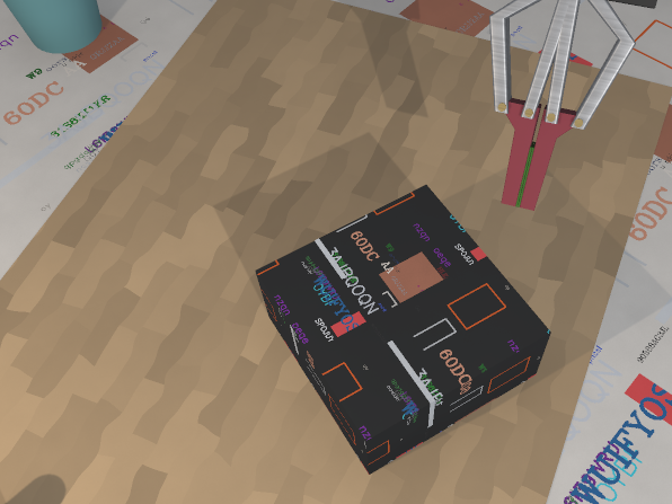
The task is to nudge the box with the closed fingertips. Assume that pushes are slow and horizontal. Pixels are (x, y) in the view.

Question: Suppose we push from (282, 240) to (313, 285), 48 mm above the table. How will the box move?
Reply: It slides, and turns counterclockwise by about 10° (seen from above).
